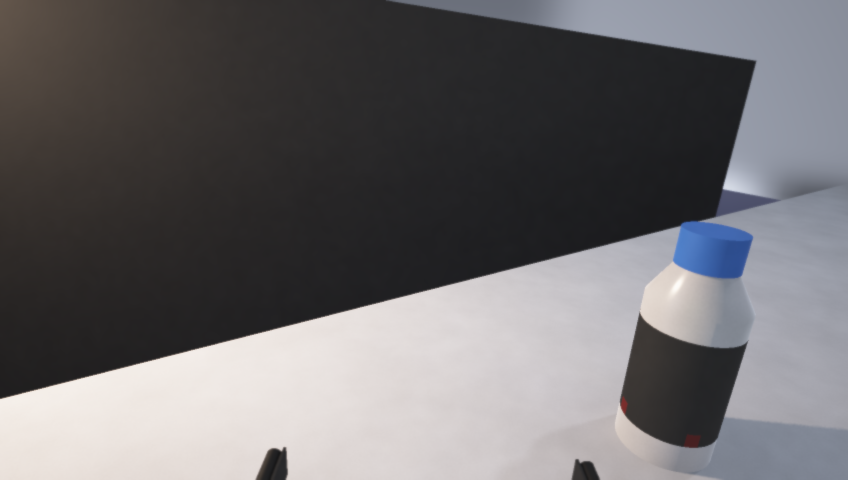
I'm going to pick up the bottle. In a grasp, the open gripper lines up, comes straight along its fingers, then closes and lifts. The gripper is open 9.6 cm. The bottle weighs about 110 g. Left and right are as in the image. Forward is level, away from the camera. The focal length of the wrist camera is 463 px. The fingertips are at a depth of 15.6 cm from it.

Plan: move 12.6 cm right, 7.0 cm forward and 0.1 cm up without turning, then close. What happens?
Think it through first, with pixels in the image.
Open fingertips: (591, 356) and (788, 365)
Their height above the table: 5.1 cm
Way in: clear.
The fingers overlap it by 1.7 cm from their tips.
Width at the pads: 4.3 cm
Once gripped, the pads press on it about 15° from head-on.
Weight: about 110 g
Center of mass: (682, 356)
The pads can hold that.
Answer: It's held firmly, and lifts cleanly.

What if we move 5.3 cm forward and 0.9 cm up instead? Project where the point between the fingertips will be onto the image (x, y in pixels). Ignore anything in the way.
(430, 355)
